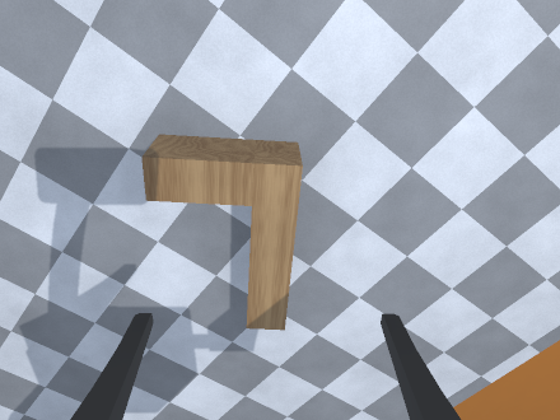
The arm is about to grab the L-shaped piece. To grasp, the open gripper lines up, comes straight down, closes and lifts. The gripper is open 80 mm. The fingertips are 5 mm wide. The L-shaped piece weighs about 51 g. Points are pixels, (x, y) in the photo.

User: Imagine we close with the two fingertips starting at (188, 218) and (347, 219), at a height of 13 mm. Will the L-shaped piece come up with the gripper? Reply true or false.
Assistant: true
